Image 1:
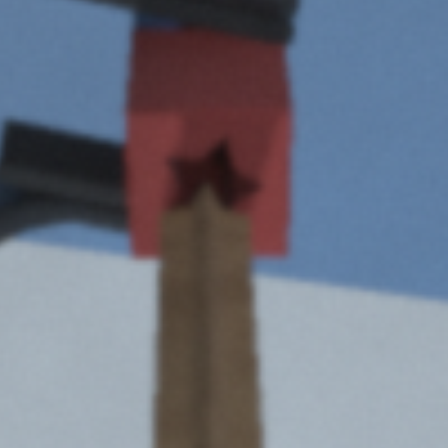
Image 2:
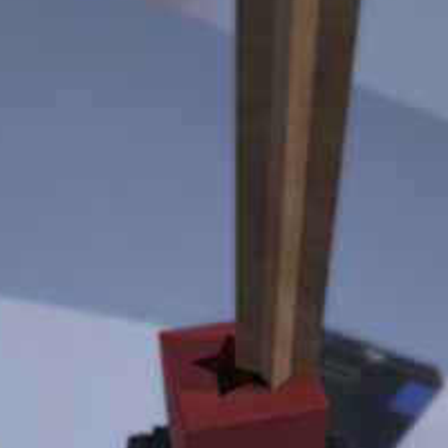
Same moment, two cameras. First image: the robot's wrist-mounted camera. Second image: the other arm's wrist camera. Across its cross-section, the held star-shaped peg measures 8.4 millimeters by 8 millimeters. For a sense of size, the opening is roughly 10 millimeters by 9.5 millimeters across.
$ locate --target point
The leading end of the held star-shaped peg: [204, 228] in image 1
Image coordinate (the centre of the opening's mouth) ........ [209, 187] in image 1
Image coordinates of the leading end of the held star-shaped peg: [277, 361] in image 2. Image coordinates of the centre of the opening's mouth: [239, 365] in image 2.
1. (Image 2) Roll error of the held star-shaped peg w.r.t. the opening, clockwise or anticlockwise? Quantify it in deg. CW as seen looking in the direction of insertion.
anticlockwise, 14 degrees

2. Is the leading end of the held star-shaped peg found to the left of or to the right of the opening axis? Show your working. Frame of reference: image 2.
Leading end at [277, 361], opening at [239, 365]
Gap along the axis ≈ 0.2 mm
Pushed straight in, it lands at [277, 362]
Its miss has a component of 37.7 px to the right
Scale that way ≈ 9.66 px/mm
Offset = 37.7 / 9.66 = 3.9 mm
So: right
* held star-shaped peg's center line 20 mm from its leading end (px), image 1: [205, 336]
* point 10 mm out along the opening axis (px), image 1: [210, 237]
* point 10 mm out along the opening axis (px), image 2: [240, 284]
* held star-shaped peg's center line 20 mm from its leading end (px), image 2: [288, 179]
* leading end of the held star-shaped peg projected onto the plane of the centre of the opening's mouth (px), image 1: [204, 227]

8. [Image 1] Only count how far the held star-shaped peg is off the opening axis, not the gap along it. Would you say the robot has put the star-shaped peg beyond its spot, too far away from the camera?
Yes

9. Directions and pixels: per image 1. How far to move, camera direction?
3.9 mm toward the camera.
